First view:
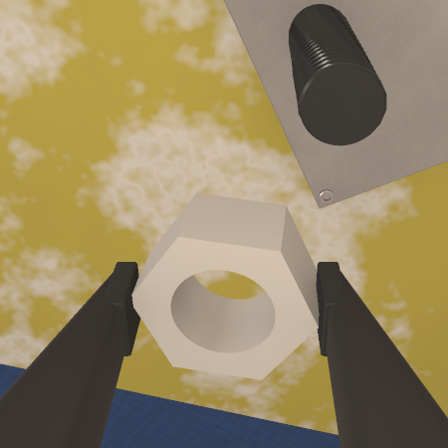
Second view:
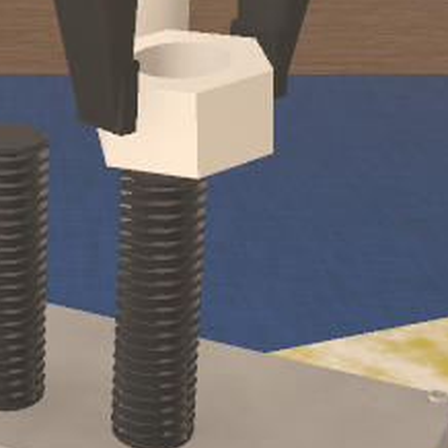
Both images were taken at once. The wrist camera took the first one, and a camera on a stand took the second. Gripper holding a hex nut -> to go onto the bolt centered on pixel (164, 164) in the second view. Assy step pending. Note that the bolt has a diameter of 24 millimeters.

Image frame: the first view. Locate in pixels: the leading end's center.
(234, 262)
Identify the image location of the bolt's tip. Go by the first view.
(342, 106)
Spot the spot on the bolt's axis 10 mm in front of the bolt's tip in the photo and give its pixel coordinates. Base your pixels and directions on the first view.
(347, 120)
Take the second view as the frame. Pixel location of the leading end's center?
(183, 141)
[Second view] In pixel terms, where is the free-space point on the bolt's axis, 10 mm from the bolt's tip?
(166, 128)
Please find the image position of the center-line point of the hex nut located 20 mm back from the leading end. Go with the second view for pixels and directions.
(181, 61)
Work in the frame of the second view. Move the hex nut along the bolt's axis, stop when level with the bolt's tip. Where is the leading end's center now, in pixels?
(179, 229)
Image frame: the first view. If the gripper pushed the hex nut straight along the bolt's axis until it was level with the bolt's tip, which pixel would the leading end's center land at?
(238, 218)
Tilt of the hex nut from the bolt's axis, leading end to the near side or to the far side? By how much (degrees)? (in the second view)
Far side, 3°
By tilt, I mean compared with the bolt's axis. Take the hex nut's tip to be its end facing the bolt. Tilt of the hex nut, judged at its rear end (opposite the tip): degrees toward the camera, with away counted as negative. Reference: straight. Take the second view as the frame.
3°
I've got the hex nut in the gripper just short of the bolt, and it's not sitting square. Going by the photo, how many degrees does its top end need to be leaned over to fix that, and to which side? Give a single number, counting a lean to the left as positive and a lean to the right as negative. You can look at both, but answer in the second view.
-4°
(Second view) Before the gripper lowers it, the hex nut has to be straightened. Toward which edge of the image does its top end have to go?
Right
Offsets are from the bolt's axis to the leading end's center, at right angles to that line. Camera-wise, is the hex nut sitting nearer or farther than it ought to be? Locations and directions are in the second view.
nearer
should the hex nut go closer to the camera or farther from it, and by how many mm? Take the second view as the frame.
farther from the camera, 44.5 mm
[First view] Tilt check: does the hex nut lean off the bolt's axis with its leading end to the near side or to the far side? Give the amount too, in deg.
Far side, 1°
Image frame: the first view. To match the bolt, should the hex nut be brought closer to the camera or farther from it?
Closer
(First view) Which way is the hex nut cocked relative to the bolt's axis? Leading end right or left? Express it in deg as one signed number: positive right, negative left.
+5
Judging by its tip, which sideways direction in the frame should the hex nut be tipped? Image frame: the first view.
Left
